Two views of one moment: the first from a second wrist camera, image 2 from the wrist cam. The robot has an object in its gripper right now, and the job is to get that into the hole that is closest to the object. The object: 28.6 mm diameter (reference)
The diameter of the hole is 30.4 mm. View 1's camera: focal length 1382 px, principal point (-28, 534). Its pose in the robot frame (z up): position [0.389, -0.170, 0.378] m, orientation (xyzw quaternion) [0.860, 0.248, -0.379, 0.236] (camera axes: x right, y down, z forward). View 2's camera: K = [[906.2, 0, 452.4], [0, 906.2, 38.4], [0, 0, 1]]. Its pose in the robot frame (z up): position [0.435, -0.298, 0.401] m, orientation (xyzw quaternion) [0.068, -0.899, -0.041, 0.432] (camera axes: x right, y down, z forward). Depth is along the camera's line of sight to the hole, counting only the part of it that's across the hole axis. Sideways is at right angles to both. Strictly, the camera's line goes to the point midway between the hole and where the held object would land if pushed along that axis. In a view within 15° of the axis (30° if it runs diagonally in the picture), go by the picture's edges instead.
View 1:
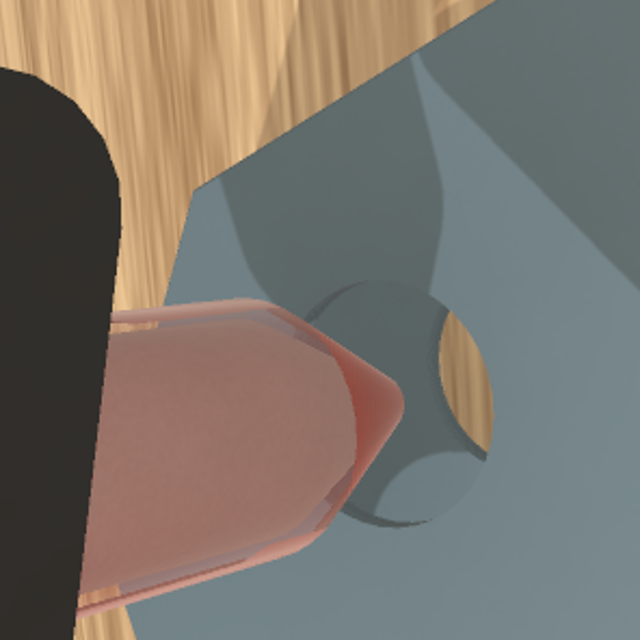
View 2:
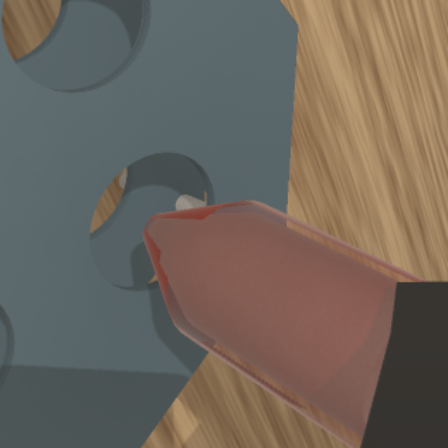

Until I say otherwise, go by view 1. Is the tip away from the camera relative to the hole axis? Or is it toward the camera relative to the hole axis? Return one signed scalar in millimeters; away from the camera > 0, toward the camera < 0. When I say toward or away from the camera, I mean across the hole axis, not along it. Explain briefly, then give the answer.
View 1: tip at (377, 403), hole at (379, 406)
View 2: tip at (157, 229), hole at (156, 221)
Let g be the gap along the axis, d the offset away from view 1's camera, and s the offset downward in view 1
s ≈ -0.3 mm
In view 1 it looks 0.1 mm out along the axis: 0.59 g + 0.81 d = 0.1
In view 2 it looks 1.3 mm across the axis (down is positive): -0.95 d - 0.33 s = 1.3
Solving: g = 1.9 mm, d = -1.3 mm
Answer: -1.3
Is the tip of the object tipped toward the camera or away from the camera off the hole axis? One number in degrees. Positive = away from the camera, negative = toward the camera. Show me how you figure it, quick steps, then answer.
If it were straight, the object would be seen about 36° from end-on
It's seen about 34° from end-on
Its tail end leans 36 - 34 = 2° toward the camera, so its tip points away from the camera
Answer: 2
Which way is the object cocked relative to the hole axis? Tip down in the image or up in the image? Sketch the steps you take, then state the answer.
Tip at (377, 403)
30 mm back along its center line: (218, 436)
If it were straight, that would be at (212, 448)
The difference has a component of 10.6 px up in the image
At about 9.35 px/mm, that's 10.6 / 9.35 = 1.1 mm
Its tail end leans asin(1.1 / 30) = 2° that way, so its tip points down in the image
Answer: Down
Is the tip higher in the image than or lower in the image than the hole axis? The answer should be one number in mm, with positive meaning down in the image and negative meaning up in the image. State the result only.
-0.3
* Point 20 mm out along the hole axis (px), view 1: (275, 434)
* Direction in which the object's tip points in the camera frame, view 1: [0.75, -0.17, 0.63]
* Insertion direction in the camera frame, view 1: [0.77, -0.22, 0.60]
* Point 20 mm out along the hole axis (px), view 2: (212, 247)
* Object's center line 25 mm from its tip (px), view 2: (228, 269)
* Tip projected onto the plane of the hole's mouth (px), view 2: (152, 226)
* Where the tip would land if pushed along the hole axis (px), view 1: (386, 401)
